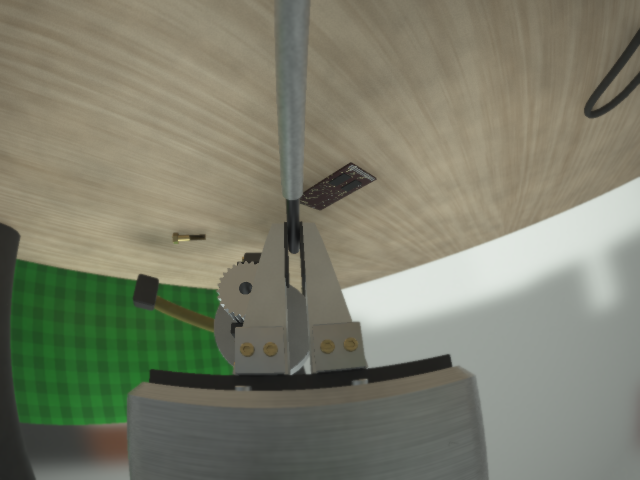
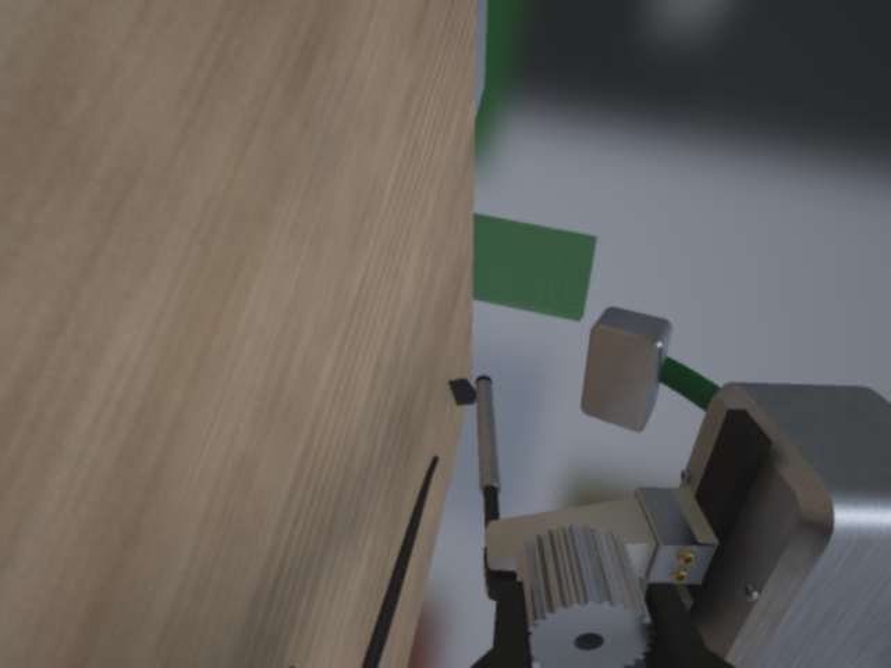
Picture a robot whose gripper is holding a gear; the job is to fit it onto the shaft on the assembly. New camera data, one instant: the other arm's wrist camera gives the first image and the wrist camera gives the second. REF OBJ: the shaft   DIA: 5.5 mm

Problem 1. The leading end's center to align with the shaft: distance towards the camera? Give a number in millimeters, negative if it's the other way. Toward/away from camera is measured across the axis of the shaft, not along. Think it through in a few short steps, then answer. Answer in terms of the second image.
The second image: leading end at (572, 562), shaft at (497, 595)
The first image: leading end at (245, 288), shaft at (294, 249)
Let g be the gap along the axis, d the offset away from the second image's camera, and s the offset to the right in the second image
s ≈ 22.2 mm
In the second image it looks -7.2 mm out along the axis: 0.83 g + 0.56 d - 0.04 s = -7.2
In the first image it looks -25.1 mm across the axis (right is positive): 0.98 d - 0.2 s = -25.1
Solving: g = 6.6 mm, d = -21.1 mm
Answer: -21.1
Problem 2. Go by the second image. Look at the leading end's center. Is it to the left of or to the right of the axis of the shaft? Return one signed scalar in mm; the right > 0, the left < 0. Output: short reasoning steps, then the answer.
Leading end at (572, 562), shaft at (497, 595)
Gap along the axis ≈ 6.7 mm
Pushed straight on, it lands at (567, 541)
Its miss has a component of 76.8 px to the right
Scale that way ≈ 3.46 px/mm
Offset = 76.8 / 3.46 = 22.2 mm
Answer: +22.2
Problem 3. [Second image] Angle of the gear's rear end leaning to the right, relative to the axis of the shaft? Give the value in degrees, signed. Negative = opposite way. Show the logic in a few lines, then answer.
Leading end at (572, 562)
20 mm back along its center line: (587, 636)
If it were straight, that would be at (587, 636)
The difference has a component of 0.0 px to the right
At about 4.33 px/mm, that's 0.0 / 4.33 = 0.0 mm
Its rear end leans asin(0.0 / 20) = 0° that way
Answer: 0
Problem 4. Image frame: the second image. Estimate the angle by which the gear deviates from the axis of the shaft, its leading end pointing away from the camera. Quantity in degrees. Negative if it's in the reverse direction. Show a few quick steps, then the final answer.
Leading end at (572, 562)
20 mm back along its center line: (587, 636)
If it were straight, that would be at (587, 636)
The difference has a component of 0.0 px nearer to the camera
At about 2.5 px/mm, that's 0.0 / 2.5 = 0.0 mm
Its rear end leans asin(0.0 / 20) = 0° that way
Answer: 0
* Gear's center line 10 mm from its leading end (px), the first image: (249, 294)
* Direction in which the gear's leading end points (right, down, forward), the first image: [0.06, -0.52, -0.85]
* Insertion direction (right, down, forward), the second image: [0.01, -0.50, 0.87]
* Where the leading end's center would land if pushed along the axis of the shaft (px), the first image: (243, 283)
